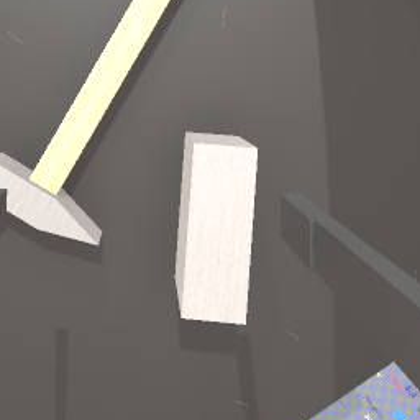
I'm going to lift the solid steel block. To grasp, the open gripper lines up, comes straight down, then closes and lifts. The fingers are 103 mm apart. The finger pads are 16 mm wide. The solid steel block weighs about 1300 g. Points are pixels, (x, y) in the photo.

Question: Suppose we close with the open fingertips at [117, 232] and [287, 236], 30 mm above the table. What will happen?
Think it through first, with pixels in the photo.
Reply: Way in: clear.
The fingers overlap it by 16 mm from their tips.
Width at the pads: 37 mm
Once gripped, the pads press on it head-on.
Weight: about 1300 g
Center of mass: [212, 218], 7 mm horizontally from the middle of where it's gripped
The pads can hold that.
Answer: It's held firmly, and lifts cleanly.
